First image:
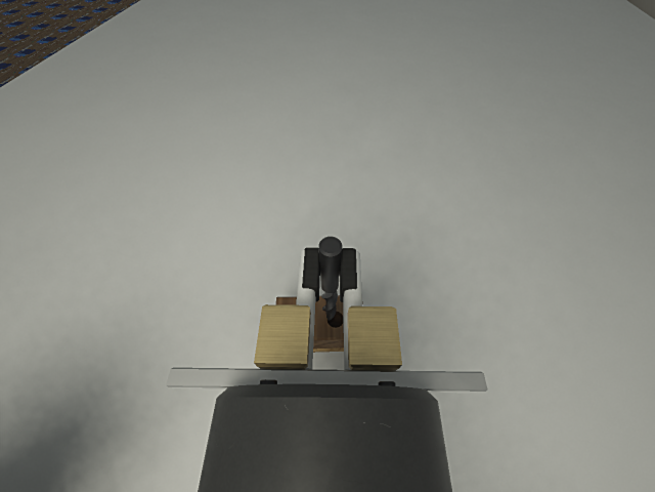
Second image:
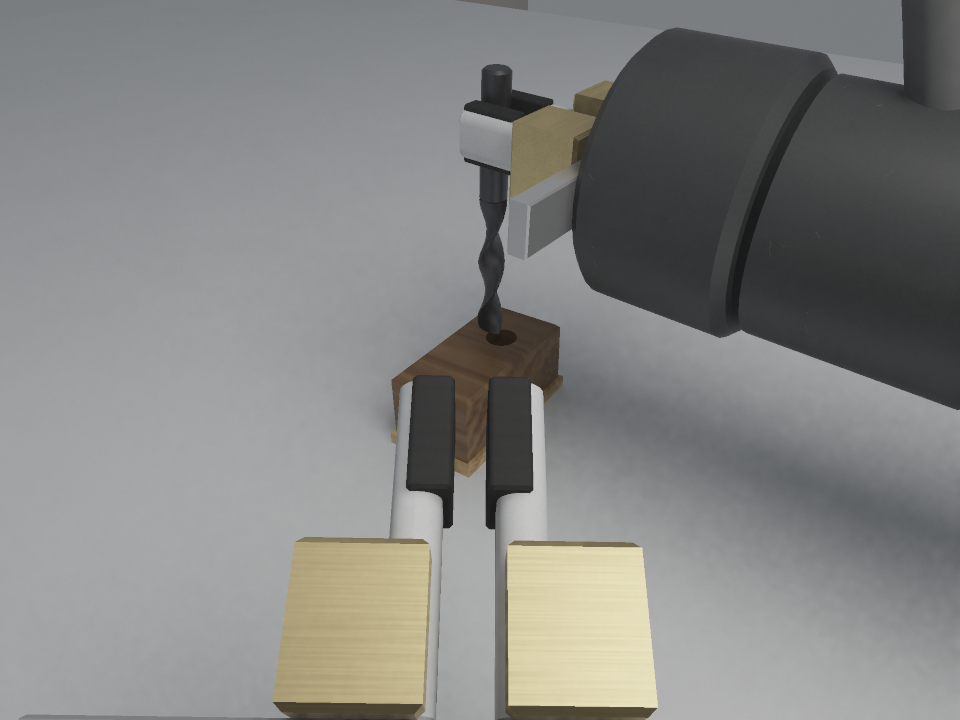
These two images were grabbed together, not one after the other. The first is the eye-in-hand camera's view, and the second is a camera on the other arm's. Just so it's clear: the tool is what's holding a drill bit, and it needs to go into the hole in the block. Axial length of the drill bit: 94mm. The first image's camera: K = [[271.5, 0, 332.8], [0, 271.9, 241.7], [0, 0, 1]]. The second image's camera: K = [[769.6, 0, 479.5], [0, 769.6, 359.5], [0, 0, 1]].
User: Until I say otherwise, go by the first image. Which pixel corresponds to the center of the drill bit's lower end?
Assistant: (329, 313)
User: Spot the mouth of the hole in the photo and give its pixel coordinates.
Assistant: (335, 319)
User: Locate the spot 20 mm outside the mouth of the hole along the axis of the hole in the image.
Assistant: (336, 309)
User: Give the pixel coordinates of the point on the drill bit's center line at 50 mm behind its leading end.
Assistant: (329, 286)
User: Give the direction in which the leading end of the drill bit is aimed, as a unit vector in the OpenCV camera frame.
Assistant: [-0.02, 0.51, 0.86]
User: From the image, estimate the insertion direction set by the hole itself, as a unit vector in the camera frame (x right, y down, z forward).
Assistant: [-0.03, 0.56, 0.83]
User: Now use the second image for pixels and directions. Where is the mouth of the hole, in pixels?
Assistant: (501, 337)
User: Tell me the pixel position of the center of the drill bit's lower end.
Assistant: (489, 329)
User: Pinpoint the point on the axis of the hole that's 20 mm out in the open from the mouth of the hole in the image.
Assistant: (501, 290)
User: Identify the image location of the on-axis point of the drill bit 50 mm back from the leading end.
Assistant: (493, 203)
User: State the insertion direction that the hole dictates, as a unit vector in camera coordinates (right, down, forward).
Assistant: [0.02, 0.83, 0.55]
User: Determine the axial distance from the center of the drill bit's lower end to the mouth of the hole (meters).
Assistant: 0.0051 m
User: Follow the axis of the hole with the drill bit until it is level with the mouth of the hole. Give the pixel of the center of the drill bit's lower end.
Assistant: (489, 340)
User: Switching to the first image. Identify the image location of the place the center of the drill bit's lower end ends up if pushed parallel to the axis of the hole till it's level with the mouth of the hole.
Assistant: (329, 316)
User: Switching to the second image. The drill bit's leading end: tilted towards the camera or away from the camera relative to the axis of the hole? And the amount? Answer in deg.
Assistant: Away, 2 degrees
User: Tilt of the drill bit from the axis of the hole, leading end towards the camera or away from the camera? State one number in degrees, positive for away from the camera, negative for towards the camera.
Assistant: 2
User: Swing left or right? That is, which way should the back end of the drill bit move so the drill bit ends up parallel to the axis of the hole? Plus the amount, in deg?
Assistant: Left, 2 degrees
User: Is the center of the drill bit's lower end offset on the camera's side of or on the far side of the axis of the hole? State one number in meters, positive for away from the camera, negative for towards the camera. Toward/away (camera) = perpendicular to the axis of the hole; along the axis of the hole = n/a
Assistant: -0.0023
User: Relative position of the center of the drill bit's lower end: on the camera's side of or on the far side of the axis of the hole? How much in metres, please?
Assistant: Camera's side, 0.0023 m
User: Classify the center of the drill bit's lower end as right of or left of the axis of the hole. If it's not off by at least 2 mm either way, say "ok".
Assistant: Left
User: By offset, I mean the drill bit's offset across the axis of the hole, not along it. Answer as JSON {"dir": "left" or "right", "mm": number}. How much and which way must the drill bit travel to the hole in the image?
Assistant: {"dir": "right", "mm": 4.4}
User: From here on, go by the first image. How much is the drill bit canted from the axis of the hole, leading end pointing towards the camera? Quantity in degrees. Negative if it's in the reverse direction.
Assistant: -3
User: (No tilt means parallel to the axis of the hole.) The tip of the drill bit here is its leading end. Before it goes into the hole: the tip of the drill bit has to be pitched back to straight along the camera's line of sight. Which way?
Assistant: Toward the lens
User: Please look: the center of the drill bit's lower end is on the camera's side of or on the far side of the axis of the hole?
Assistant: Far side
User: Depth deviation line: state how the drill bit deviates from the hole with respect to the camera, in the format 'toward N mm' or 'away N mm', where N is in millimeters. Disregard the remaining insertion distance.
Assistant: away 1.8 mm
